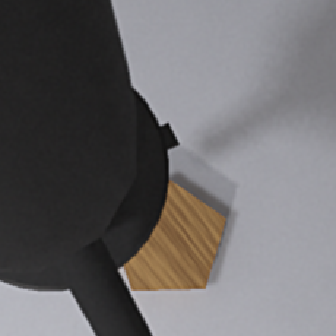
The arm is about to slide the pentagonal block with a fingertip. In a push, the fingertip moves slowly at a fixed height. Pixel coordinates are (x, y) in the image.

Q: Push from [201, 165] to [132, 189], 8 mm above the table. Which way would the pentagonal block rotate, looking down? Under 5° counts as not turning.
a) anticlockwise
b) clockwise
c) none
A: a
